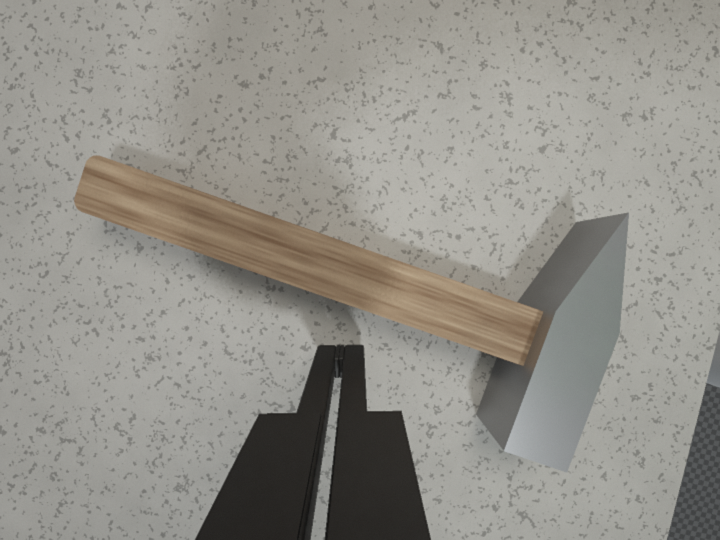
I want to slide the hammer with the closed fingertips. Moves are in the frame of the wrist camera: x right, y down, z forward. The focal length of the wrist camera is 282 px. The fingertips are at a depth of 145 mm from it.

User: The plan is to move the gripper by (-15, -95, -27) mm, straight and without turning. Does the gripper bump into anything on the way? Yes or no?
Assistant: Yes

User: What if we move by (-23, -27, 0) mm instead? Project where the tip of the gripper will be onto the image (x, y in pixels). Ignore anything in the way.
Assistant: (295, 301)

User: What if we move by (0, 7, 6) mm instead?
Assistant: (341, 363)

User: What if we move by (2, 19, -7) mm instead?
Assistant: (344, 396)
